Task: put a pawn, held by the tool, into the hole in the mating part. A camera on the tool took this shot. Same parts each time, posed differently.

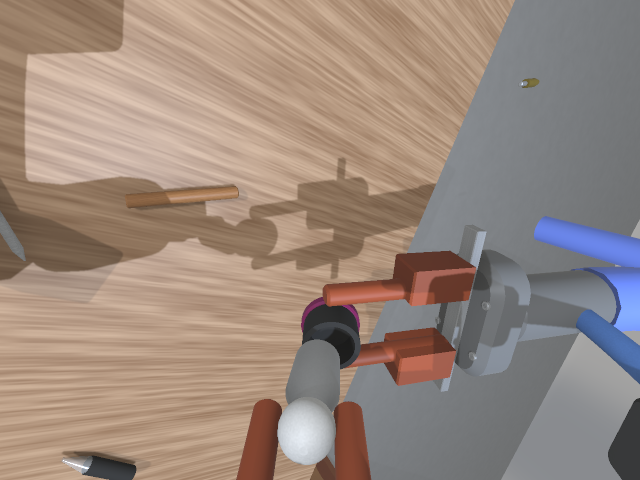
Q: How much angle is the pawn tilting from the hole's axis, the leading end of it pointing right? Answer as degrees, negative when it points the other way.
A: 3
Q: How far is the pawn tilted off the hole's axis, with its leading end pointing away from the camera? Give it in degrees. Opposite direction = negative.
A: 14
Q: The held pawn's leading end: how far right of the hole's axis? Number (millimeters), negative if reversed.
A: -6.8
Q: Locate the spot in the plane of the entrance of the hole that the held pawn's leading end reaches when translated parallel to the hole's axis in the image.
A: (317, 349)
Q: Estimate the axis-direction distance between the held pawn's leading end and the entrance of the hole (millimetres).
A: 8.2 mm

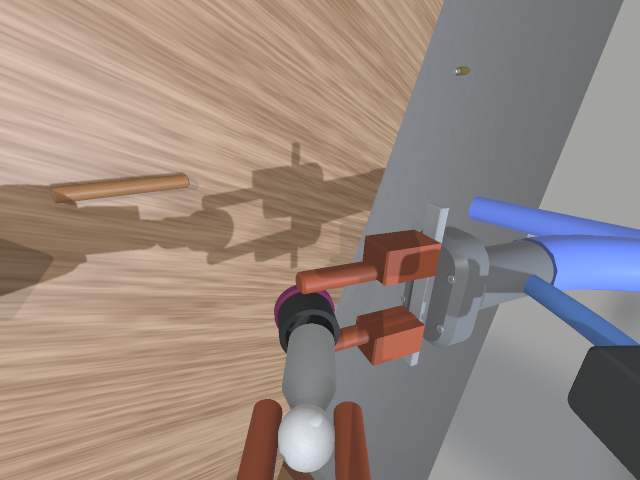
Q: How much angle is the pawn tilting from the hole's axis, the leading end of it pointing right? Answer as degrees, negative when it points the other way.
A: 11
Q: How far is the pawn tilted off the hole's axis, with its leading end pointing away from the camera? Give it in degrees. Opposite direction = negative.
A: 2
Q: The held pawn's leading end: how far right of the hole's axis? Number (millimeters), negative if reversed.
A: 0.0
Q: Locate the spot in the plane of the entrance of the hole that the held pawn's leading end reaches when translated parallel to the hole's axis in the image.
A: (310, 336)
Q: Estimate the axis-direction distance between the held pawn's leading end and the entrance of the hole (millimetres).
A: 4.3 mm

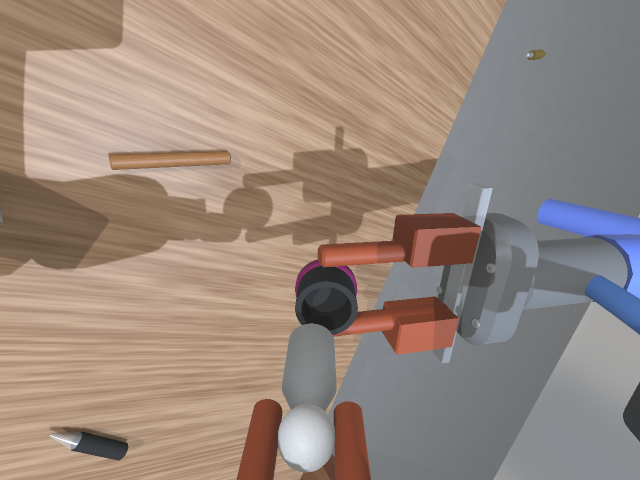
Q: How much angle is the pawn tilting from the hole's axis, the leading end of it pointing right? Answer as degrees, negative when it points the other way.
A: 0
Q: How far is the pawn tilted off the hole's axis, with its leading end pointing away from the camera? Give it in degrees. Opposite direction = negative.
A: 0
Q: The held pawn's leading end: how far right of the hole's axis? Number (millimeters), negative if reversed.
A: -6.7
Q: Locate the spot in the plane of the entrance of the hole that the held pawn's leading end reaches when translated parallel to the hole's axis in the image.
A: (312, 334)
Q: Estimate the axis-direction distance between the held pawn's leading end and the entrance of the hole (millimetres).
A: 5.4 mm

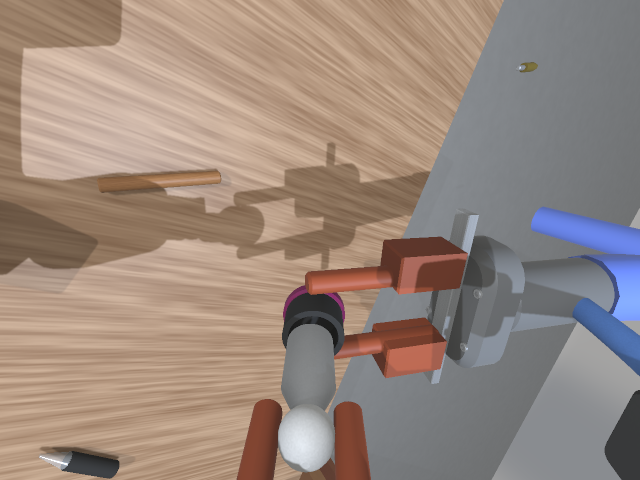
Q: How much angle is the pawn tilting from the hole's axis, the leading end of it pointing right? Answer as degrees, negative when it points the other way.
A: 0
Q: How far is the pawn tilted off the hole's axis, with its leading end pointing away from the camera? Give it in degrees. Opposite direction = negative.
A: 0
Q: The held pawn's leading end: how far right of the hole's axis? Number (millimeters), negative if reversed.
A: -1.3
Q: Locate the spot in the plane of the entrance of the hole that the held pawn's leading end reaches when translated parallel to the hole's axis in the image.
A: (310, 341)
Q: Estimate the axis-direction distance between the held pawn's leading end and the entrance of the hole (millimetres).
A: 0.8 mm

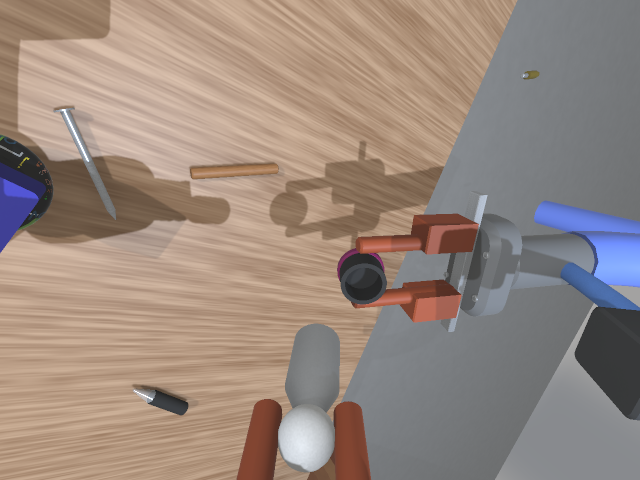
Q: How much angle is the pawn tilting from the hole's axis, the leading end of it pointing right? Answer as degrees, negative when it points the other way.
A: 3
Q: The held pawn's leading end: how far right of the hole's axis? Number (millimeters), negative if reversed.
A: -28.0
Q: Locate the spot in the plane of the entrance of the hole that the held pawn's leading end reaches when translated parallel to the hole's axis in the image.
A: (319, 283)
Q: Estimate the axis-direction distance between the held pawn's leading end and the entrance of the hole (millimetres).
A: 58.2 mm

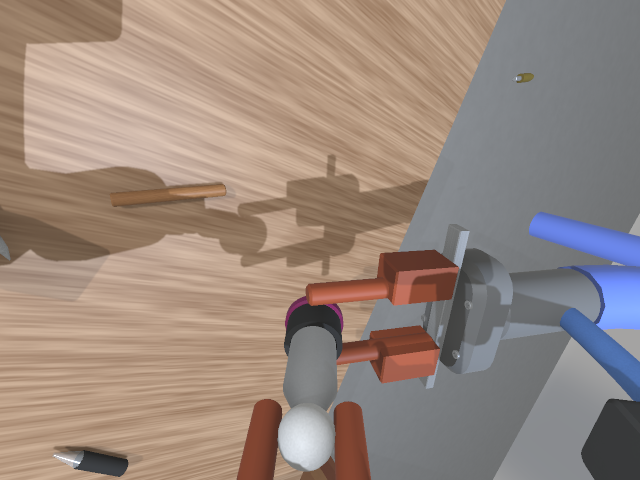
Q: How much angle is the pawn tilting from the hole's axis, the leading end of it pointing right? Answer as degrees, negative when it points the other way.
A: 1
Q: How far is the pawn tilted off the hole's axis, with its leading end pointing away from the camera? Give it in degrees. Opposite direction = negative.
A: 2
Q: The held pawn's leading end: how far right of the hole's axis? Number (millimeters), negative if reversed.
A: 0.0
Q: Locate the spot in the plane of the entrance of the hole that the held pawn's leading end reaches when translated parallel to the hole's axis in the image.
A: (313, 334)
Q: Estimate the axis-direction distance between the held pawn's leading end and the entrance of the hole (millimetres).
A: 8.0 mm

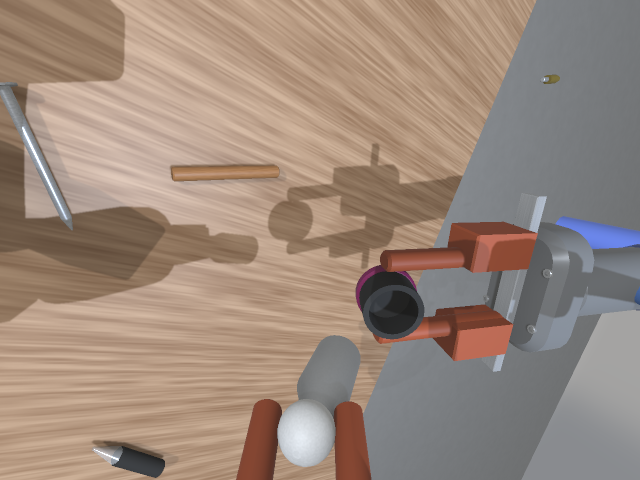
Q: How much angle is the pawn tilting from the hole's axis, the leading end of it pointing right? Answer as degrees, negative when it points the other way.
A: 14
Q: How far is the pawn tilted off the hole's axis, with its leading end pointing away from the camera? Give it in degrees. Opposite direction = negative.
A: 10
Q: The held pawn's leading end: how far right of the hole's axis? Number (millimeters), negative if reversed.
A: -30.5
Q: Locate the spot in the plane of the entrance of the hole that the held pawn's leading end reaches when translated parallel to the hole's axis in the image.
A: (337, 344)
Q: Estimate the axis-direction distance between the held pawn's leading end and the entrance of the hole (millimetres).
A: 9.1 mm

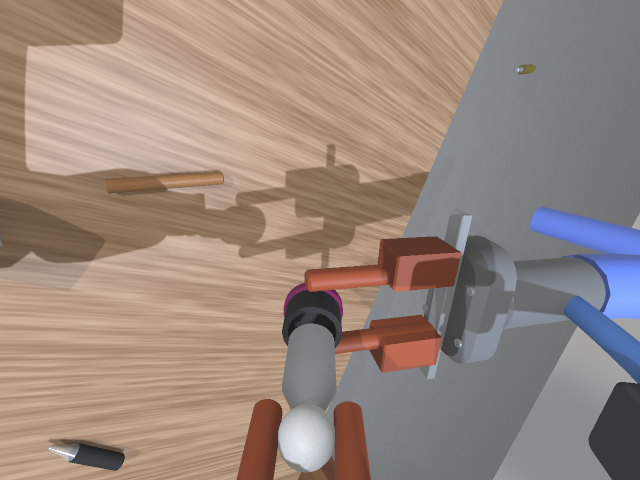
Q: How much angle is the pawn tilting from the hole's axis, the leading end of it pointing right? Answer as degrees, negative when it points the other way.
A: 0
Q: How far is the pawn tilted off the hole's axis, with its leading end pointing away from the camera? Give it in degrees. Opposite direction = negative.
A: 0
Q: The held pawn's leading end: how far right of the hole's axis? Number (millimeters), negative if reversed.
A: 0.0
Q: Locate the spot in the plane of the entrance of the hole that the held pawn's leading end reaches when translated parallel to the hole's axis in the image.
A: (312, 332)
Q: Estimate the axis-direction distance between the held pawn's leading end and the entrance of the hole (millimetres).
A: 7.0 mm
